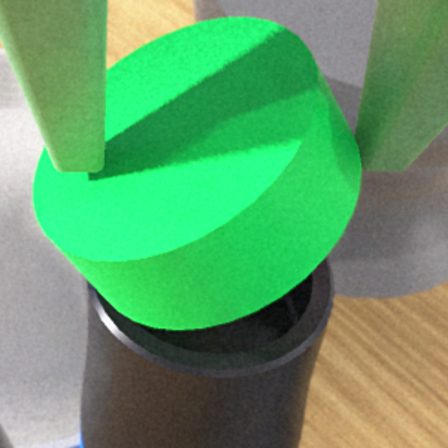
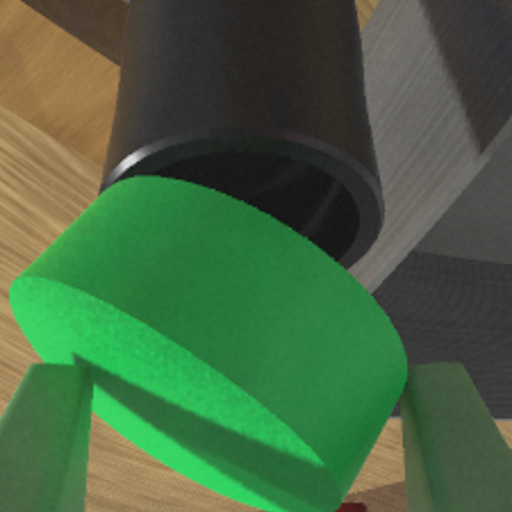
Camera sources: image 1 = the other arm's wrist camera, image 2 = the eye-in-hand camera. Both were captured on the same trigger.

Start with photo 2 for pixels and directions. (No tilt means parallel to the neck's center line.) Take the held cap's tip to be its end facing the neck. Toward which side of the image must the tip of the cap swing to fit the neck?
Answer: Left
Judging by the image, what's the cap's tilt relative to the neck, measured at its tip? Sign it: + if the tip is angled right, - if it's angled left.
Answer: 31°
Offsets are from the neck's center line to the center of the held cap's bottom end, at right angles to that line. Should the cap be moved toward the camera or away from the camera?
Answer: away from the camera
